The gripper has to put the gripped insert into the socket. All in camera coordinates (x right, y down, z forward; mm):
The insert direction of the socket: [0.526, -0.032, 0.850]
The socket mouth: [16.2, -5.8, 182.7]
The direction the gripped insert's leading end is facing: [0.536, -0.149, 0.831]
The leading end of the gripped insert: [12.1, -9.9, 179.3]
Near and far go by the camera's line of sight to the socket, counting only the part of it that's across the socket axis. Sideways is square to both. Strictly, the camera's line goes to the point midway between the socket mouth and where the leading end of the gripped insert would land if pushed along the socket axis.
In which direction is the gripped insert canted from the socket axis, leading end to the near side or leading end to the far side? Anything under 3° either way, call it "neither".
neither
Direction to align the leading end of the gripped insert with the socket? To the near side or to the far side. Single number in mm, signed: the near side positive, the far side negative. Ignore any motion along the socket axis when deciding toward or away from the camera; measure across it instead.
+1.9
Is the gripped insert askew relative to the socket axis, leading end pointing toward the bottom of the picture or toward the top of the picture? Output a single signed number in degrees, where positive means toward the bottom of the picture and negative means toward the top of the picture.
-7
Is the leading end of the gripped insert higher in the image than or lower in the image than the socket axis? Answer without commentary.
Higher
